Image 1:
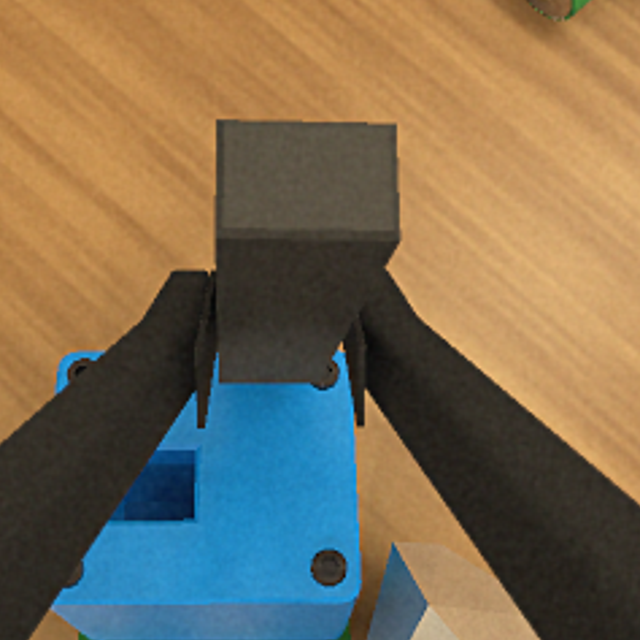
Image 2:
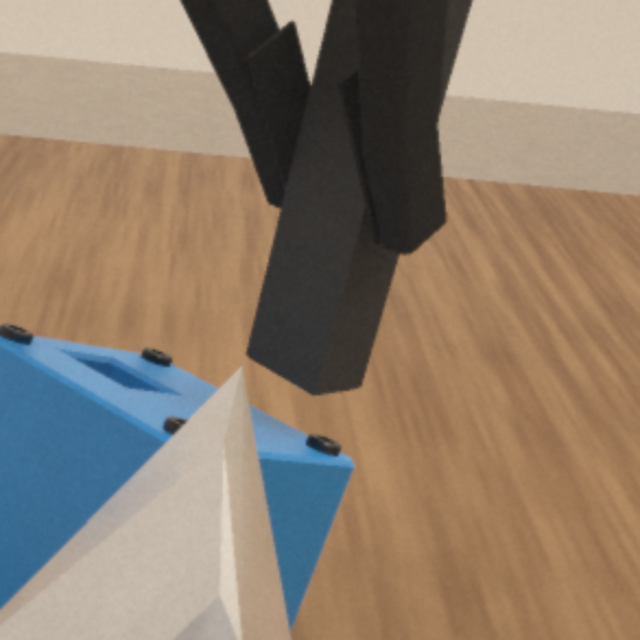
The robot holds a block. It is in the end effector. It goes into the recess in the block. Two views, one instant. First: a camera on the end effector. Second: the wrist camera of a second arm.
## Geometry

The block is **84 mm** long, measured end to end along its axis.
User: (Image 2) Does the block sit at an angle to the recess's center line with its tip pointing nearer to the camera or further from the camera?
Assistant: further

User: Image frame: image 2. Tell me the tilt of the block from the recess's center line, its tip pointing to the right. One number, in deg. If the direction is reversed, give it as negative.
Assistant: 6
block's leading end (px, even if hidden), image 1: (268, 351)
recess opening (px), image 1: (143, 483)
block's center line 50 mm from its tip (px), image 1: (285, 274)
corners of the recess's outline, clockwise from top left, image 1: (95, 449), (195, 448), (193, 518), (89, 519)
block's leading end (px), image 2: (302, 374)
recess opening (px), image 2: (119, 372)
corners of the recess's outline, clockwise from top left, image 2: (62, 350), (113, 358), (177, 393), (126, 386)
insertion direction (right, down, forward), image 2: [-0.31, 0.91, 0.26]
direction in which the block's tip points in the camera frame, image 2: [-0.19, 0.87, 0.45]
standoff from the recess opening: 10.2 mm
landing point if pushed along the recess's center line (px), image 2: (282, 427)
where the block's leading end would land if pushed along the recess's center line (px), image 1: (268, 373)

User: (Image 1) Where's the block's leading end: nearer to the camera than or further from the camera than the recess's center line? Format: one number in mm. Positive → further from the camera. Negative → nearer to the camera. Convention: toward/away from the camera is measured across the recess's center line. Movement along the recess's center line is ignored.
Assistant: 15.4

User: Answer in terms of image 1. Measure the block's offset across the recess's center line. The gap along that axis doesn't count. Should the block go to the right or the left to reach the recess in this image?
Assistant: The left

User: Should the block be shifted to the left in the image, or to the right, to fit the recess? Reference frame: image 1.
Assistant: It should be shifted to the left.

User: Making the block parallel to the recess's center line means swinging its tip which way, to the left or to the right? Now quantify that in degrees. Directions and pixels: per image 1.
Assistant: right, 1°
